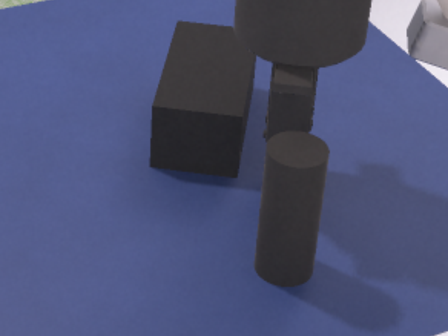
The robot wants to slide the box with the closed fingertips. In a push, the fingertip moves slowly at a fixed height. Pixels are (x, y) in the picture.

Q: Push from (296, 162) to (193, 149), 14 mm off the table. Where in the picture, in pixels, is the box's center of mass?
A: (206, 96)

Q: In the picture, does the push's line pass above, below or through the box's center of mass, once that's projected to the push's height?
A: Below it

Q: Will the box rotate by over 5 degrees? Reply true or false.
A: true
